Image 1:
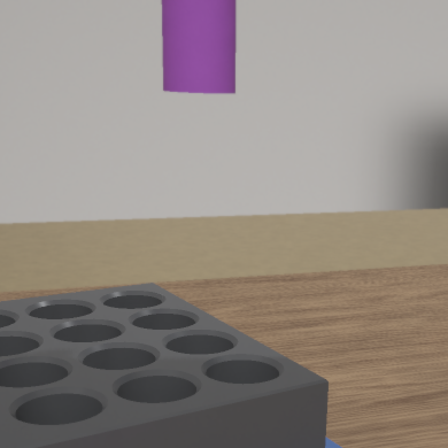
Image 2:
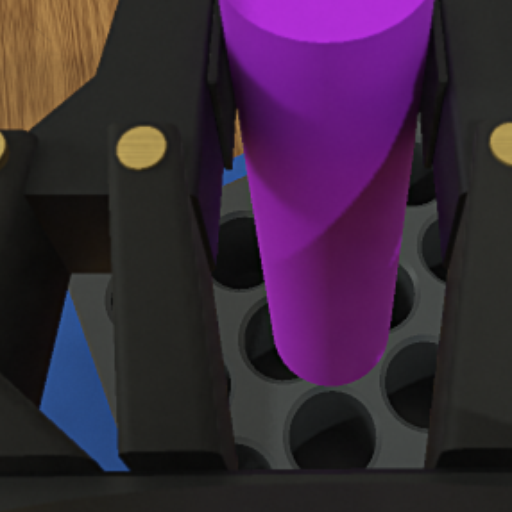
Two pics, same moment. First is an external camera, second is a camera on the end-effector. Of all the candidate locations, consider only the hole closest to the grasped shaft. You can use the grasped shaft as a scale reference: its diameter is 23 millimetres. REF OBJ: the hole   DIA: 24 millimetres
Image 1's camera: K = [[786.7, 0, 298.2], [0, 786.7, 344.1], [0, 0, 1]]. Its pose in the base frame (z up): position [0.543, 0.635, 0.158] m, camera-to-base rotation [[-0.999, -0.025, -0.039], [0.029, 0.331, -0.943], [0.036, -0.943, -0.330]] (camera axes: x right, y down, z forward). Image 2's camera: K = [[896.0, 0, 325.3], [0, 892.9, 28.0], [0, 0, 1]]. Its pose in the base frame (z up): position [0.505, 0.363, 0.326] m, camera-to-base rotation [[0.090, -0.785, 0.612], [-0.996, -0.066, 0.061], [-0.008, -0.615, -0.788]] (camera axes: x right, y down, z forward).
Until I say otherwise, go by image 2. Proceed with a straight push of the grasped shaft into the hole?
Yes. It's lined up and straight, so push it straight in.
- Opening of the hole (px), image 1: (199, 341)
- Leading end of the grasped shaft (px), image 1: (199, 91)
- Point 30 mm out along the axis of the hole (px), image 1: (199, 259)
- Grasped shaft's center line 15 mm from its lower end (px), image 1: (199, 41)
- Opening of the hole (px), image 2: (332, 434)
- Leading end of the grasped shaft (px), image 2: (331, 326)
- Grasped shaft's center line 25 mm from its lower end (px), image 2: (330, 276)
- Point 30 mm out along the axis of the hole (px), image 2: (332, 403)
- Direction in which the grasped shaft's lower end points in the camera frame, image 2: [0.01, 0.61, 0.79]
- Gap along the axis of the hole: 84.8 mm
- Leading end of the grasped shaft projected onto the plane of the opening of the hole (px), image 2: (332, 435)
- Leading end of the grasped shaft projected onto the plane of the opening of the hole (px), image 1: (200, 341)
